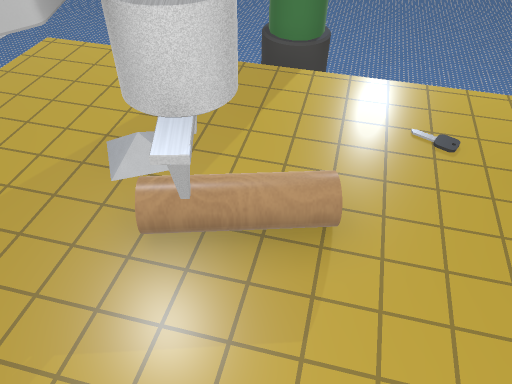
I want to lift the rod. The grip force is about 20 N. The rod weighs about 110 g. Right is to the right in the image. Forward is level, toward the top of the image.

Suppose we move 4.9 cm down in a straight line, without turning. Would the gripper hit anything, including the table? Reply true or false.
false
